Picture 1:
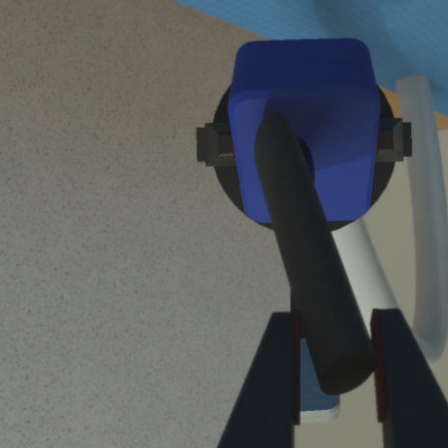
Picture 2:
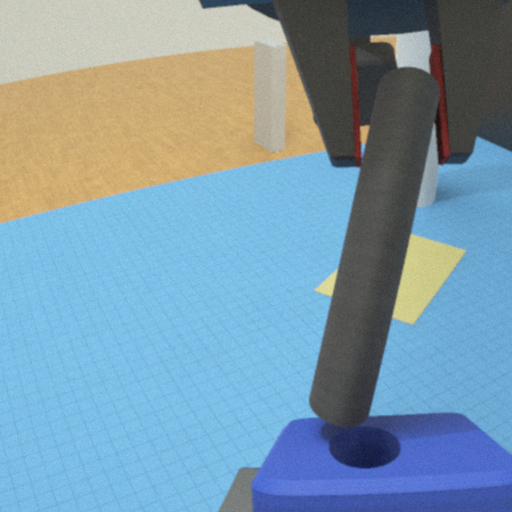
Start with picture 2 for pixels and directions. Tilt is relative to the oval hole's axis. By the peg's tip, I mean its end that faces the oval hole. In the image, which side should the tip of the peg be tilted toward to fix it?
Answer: Right
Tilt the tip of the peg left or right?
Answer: Right
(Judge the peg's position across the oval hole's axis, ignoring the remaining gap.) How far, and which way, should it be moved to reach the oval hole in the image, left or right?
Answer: 5 mm right
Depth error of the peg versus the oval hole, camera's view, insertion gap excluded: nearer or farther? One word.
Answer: farther
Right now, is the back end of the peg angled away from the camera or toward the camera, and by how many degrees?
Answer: Toward the camera, 5 degrees
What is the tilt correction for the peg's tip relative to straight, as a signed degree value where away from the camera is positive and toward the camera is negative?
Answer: -5°
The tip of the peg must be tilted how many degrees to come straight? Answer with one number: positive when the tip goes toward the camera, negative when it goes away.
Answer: +5°
